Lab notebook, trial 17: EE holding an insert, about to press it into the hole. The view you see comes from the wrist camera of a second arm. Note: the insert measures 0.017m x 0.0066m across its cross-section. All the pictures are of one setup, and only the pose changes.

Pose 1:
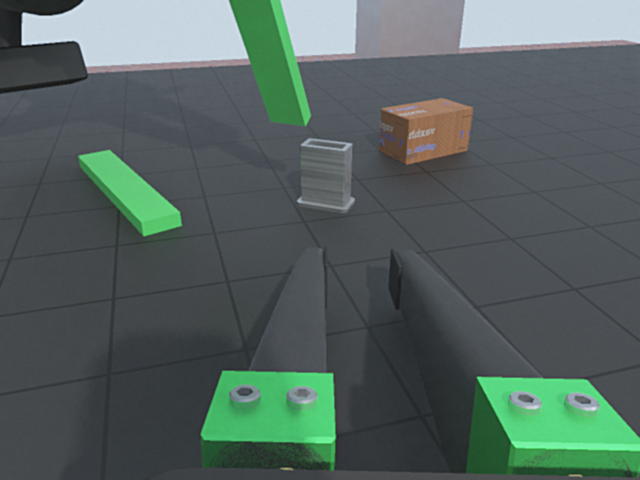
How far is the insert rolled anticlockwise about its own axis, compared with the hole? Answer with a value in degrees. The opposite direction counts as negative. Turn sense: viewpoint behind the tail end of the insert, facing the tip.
-2

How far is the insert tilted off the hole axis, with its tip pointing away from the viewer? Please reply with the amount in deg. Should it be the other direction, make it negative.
+27

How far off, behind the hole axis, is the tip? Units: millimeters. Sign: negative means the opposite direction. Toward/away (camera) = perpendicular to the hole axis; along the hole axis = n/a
+0.5
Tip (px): x=290, y=118
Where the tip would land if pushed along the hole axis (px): x=291, y=144

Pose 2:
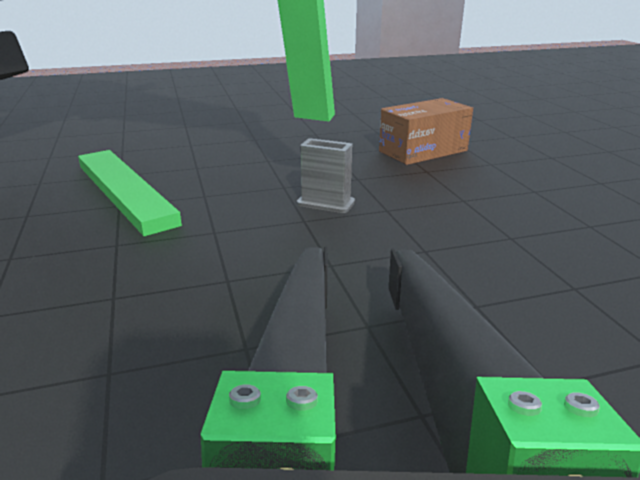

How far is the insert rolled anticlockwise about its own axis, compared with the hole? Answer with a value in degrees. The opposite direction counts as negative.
-4

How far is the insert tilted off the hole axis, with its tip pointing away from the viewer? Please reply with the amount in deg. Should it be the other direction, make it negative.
+13

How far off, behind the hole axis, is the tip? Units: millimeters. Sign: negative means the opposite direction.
+4.6
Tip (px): x=314, y=115
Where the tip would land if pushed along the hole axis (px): x=314, y=141

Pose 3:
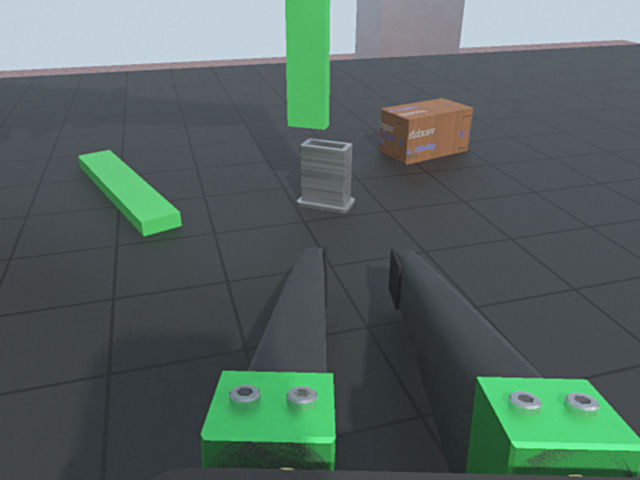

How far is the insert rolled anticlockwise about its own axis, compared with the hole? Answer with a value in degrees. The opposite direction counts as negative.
+3

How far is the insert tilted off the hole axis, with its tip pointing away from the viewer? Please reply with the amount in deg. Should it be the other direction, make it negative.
0

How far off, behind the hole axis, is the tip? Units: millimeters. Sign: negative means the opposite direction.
-0.3
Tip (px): x=308, y=125
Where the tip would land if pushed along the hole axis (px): x=308, y=144

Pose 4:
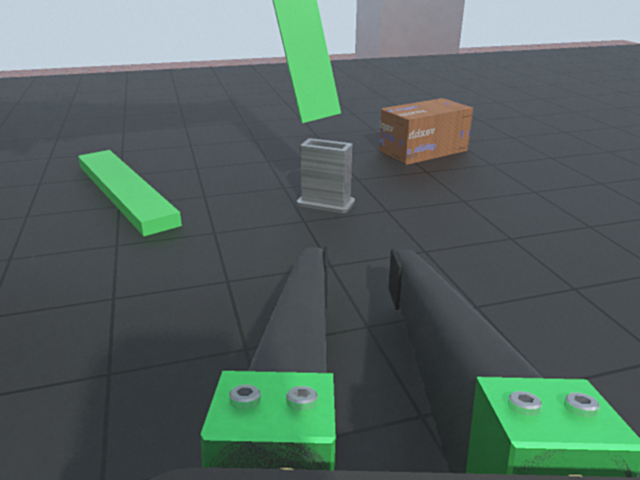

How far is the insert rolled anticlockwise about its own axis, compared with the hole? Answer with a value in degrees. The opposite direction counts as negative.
+30

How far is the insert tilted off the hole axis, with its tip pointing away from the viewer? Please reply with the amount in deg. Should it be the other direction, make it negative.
-7

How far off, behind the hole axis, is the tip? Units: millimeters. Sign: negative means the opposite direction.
-4.0
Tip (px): x=320, y=117
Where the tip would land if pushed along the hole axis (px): x=320, y=147

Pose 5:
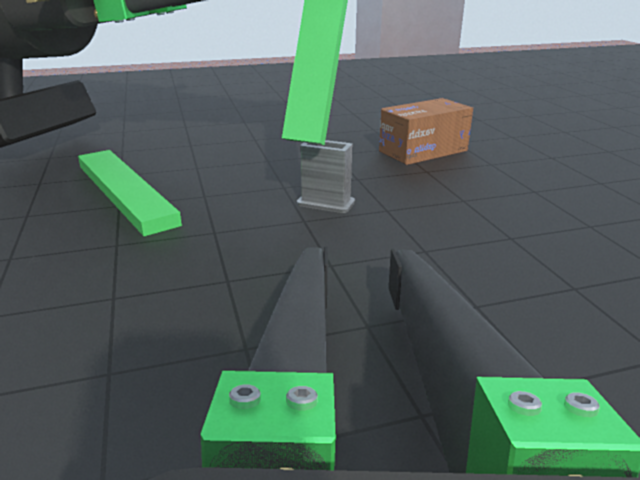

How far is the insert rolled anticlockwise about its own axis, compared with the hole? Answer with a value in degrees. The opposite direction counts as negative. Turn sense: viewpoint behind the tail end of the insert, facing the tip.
+2

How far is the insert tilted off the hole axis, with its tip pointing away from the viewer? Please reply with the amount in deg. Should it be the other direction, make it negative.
-25

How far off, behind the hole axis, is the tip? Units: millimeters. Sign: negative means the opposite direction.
-13.1
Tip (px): x=303, y=141
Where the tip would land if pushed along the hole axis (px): x=303, y=154

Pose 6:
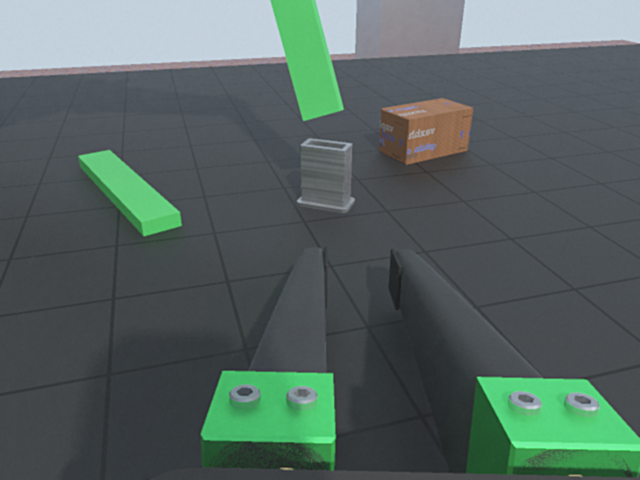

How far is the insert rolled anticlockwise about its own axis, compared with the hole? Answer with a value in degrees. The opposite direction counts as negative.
+6

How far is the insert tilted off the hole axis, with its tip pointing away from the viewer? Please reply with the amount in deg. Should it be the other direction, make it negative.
-15

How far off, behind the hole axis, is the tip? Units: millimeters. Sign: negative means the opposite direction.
-4.1
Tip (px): x=323, y=115
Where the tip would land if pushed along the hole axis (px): x=323, y=147

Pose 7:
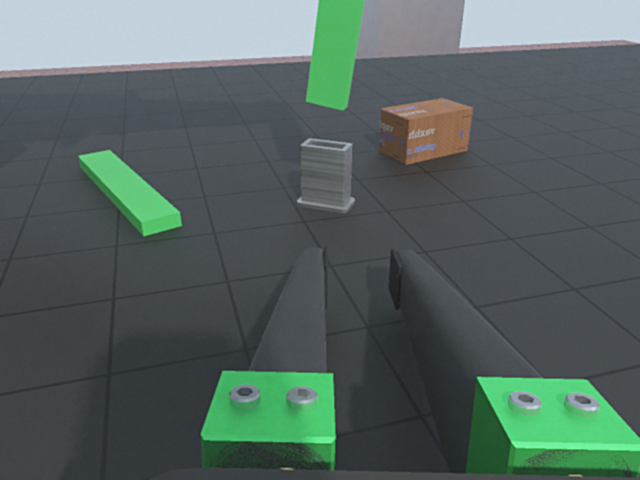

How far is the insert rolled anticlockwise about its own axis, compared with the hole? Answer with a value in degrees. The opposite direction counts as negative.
+1

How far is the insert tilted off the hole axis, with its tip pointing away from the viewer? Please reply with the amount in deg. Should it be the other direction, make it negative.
+2

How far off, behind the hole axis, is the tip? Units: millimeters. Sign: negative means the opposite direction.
0.0
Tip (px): x=326, y=104
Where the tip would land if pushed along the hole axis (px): x=326, y=144

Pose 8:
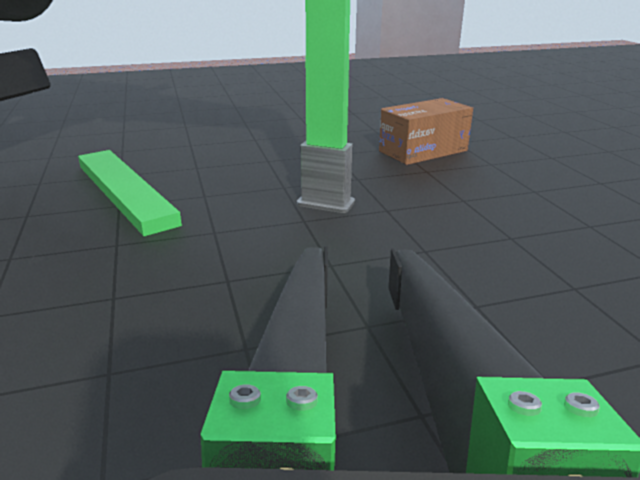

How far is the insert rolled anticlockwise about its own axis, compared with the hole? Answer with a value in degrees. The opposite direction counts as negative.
0

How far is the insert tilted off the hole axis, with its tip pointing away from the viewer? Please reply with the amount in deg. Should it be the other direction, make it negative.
0

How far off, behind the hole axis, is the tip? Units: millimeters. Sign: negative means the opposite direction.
0.0
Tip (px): x=326, y=144
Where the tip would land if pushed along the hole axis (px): x=326, y=144
